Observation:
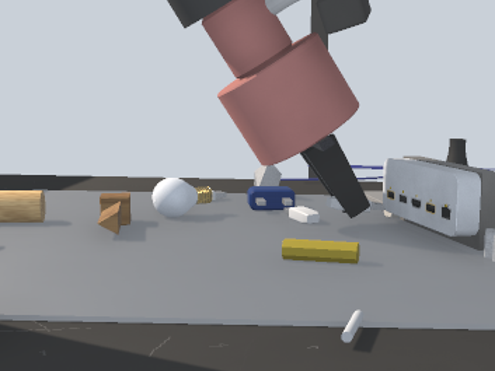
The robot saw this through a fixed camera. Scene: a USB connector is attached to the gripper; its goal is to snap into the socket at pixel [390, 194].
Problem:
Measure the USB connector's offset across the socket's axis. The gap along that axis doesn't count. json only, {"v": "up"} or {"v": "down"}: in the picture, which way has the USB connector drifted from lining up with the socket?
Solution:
{"v": "down"}
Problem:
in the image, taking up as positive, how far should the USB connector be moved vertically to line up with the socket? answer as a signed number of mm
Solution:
+8.6 mm
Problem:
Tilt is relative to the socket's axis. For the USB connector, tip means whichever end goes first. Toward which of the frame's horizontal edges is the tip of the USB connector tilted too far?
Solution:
Toward the bottom edge
